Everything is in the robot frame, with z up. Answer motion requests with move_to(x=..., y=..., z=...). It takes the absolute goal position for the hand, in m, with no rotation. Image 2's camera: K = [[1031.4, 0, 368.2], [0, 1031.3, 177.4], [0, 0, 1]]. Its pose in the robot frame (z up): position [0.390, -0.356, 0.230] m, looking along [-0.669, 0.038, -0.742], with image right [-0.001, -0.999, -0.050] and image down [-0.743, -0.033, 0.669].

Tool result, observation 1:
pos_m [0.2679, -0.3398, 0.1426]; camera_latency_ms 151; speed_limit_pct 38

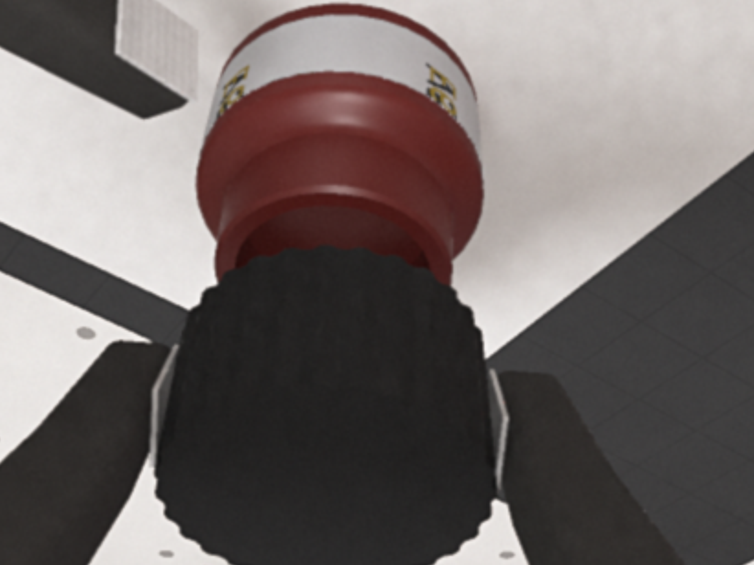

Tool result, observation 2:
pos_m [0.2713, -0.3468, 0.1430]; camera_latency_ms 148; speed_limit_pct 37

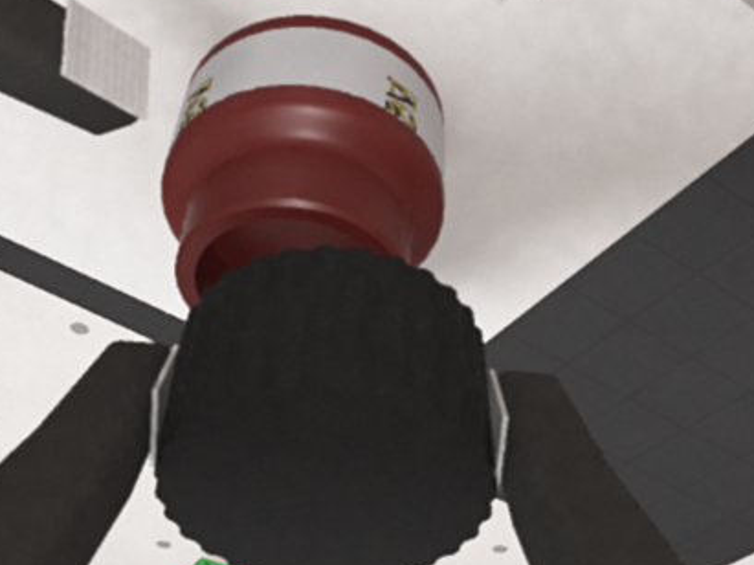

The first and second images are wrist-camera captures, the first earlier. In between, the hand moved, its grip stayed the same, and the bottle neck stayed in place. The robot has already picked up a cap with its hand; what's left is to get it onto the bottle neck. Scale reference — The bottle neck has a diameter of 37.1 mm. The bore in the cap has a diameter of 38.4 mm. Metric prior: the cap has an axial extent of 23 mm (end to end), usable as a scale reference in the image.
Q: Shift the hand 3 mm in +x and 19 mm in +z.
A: move_to(x=0.2743, y=-0.3468, z=0.1620)
